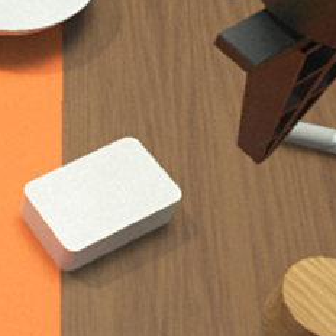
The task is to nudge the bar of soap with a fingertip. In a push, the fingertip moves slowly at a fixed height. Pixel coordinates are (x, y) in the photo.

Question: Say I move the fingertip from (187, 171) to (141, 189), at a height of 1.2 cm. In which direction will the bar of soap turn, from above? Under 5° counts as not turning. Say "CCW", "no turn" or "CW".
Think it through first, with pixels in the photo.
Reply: In the photo, it goes mostly left.
The center of mass is at (99, 202).
The push's line passes through the center of mass.
Pushing left, through the center of mass, slides it with almost no turn.
Answer: no turn
